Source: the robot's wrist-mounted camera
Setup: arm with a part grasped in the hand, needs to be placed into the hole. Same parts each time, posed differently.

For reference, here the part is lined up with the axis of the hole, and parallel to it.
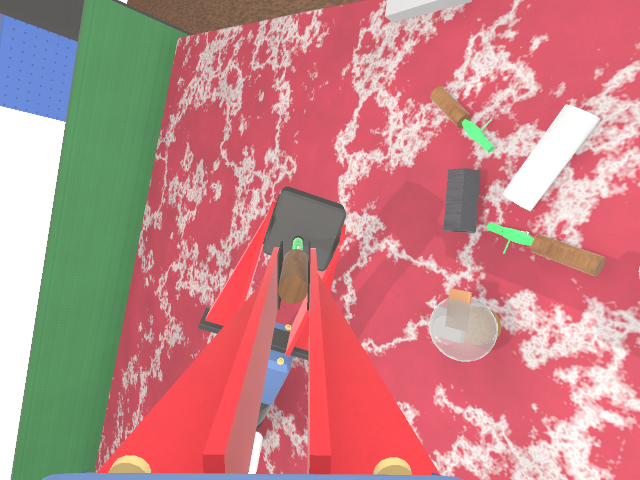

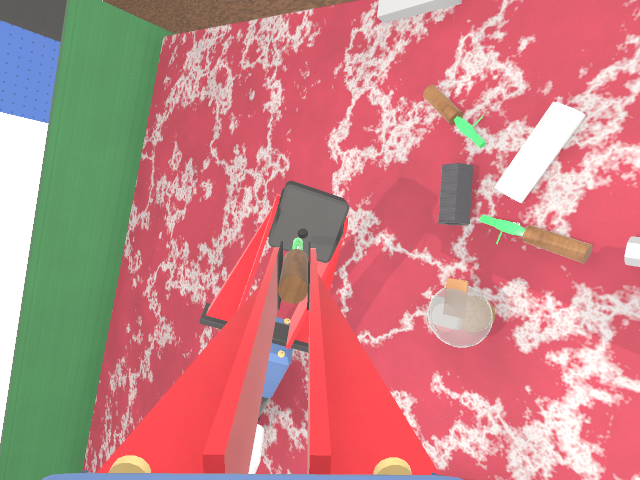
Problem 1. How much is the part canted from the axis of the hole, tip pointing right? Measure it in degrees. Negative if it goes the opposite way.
3

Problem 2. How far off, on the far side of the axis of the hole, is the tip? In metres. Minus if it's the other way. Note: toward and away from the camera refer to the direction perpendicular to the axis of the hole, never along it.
0.0020

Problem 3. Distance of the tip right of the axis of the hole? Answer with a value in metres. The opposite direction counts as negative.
-0.0029

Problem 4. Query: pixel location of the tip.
[298, 242]

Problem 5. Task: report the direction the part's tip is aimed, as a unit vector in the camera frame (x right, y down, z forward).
[-0.02, -0.28, 0.96]

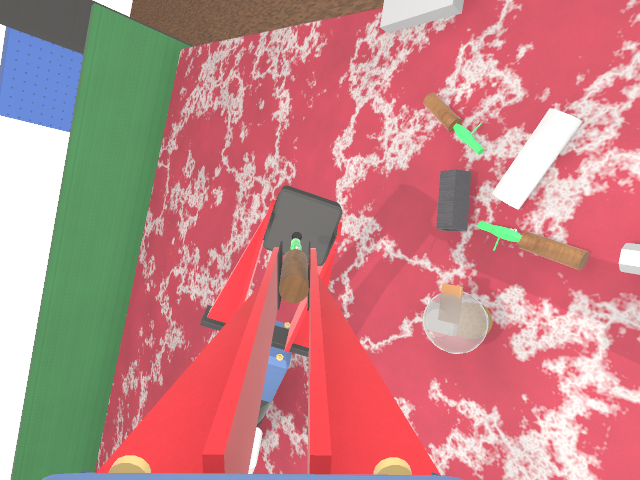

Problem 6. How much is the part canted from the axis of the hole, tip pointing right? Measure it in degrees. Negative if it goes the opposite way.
-1

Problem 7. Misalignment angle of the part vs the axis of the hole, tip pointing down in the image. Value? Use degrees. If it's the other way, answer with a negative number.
-1

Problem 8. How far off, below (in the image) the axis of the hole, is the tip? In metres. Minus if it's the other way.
-0.0001

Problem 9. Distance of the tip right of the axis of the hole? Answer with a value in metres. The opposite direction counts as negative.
0.0000

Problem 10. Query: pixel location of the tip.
[295, 242]

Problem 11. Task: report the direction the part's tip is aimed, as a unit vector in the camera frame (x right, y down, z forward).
[-0.05, -0.27, 0.96]

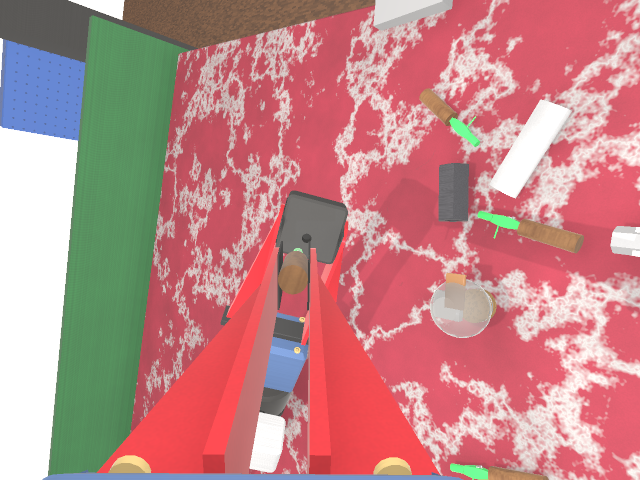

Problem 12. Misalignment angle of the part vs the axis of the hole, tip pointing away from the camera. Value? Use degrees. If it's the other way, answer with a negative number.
9

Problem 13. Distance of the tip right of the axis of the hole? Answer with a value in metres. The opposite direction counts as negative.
-0.0042

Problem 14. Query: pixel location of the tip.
[297, 252]

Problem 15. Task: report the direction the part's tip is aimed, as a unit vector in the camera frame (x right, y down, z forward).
[-0.03, -0.13, 0.99]

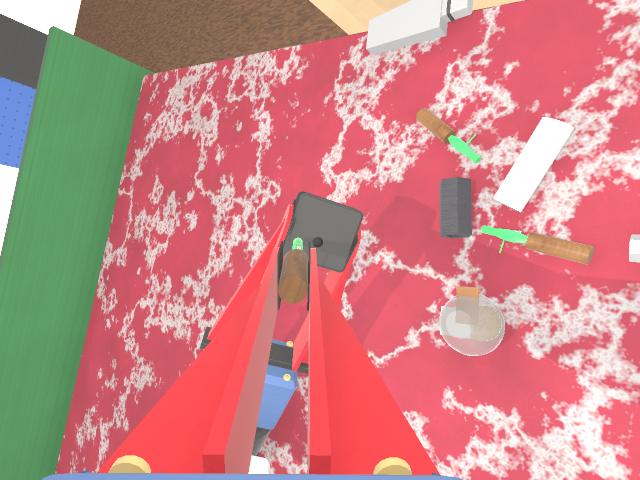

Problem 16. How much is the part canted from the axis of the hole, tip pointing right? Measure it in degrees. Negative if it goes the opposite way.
7

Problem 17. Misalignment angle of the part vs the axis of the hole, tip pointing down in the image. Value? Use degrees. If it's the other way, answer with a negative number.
-6

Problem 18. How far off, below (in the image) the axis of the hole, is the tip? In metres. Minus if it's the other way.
-0.0011

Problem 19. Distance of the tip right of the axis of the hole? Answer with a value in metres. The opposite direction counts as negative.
-0.0109

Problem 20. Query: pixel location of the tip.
[298, 242]

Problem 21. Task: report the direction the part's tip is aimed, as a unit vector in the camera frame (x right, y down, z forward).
[-0.02, -0.28, 0.96]

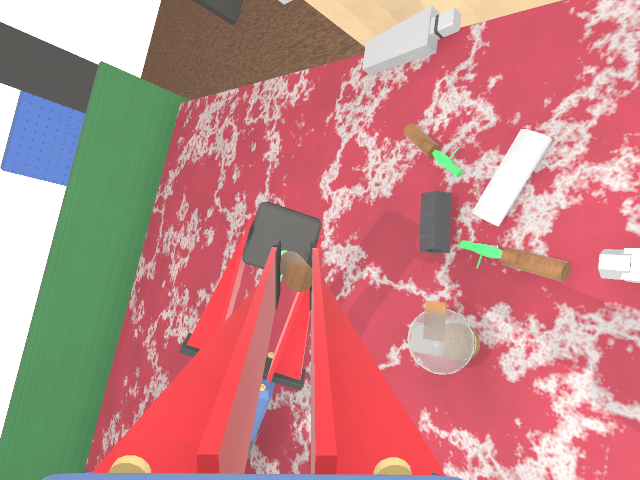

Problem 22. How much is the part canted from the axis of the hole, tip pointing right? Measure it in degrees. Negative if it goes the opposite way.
-9

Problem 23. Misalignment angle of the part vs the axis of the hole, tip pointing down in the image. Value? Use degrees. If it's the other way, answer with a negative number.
1

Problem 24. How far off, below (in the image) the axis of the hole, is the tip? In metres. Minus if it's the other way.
0.0009

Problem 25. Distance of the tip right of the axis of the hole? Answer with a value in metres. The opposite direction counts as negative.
0.0052

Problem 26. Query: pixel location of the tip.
[284, 254]

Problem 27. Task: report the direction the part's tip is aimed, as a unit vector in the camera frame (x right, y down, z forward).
[-0.18, -0.10, 0.98]

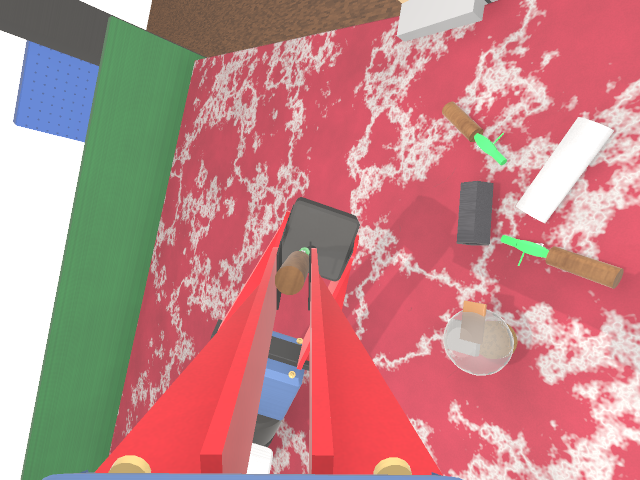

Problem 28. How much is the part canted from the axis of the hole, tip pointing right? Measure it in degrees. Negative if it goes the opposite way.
3

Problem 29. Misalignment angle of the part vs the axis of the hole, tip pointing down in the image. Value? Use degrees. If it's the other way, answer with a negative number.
5

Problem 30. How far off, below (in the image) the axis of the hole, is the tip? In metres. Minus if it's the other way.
0.0000

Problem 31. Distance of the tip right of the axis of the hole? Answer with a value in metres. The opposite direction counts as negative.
-0.0035

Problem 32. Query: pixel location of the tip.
[304, 251]

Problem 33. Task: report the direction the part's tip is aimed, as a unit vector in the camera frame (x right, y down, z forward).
[0.05, -0.14, 0.99]

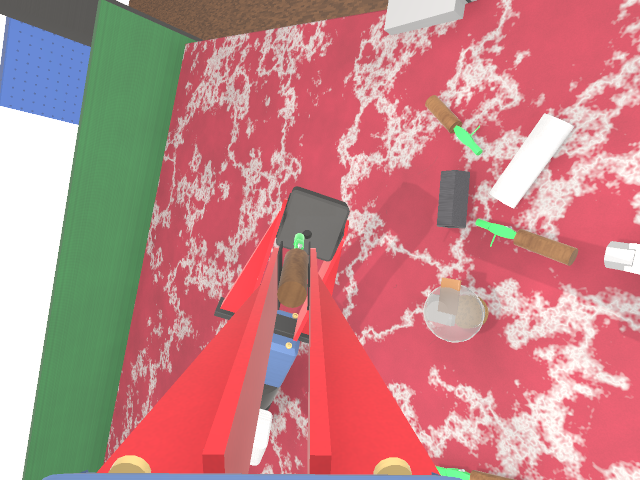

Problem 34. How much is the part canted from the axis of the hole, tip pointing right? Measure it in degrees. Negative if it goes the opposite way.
1

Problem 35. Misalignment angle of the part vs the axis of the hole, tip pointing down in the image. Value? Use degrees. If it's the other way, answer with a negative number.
-4

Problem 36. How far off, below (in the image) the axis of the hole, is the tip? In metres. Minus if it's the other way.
-0.0065

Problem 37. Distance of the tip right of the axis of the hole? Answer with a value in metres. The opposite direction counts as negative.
-0.0035

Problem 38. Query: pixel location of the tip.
[299, 237]

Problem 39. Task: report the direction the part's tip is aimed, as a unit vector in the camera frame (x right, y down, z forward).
[0.00, -0.35, 0.94]
